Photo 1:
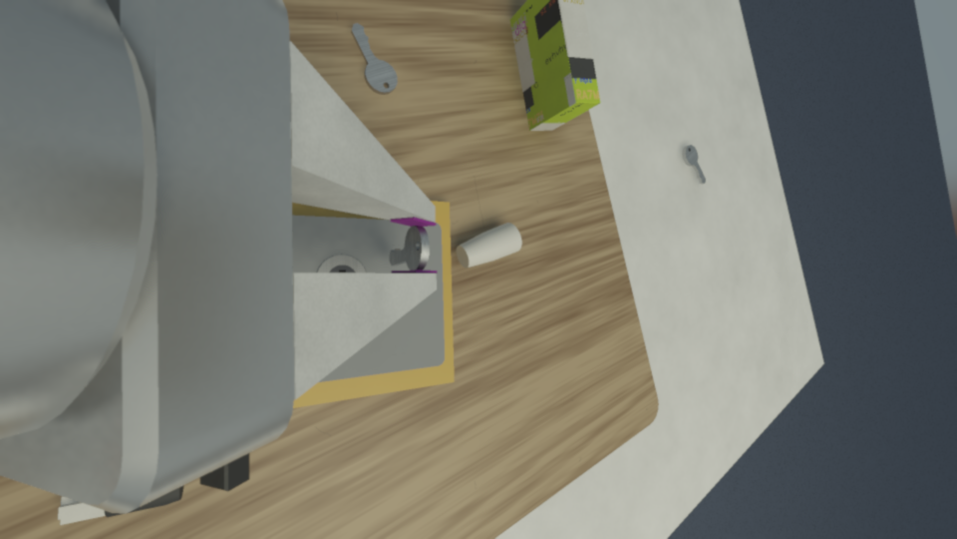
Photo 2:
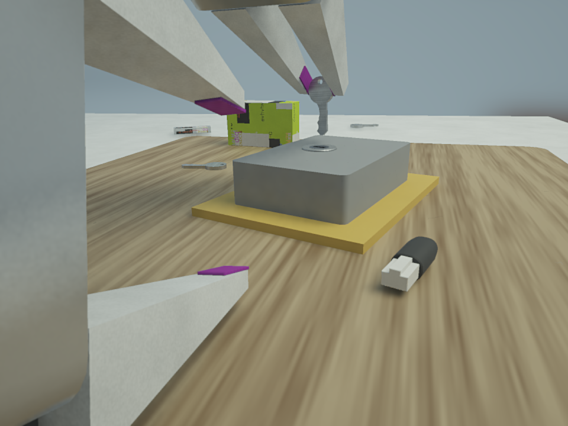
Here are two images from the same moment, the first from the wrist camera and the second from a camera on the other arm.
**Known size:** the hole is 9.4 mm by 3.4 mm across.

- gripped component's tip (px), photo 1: (391, 258)
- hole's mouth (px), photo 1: (342, 279)
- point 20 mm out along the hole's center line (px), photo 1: (349, 278)
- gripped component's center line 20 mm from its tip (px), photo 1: (405, 252)
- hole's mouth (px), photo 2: (319, 147)
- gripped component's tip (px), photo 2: (322, 134)
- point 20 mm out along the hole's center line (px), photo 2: (319, 119)
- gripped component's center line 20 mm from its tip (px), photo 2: (321, 108)
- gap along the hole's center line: 5 mm
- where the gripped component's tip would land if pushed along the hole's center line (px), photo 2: (322, 140)
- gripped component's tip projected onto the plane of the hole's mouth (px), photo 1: (389, 259)
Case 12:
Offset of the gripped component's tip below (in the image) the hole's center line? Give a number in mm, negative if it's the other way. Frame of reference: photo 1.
-11
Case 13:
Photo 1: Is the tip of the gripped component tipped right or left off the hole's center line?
left
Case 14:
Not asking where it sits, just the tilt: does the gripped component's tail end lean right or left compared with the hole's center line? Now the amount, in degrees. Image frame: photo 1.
right, 3°
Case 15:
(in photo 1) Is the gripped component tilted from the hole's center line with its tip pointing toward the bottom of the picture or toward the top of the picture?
down
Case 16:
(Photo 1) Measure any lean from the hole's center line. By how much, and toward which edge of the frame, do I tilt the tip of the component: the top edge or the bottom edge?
4° toward the top edge
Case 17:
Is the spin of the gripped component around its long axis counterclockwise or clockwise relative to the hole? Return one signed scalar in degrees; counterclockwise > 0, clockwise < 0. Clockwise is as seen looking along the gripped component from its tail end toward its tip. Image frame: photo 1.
0
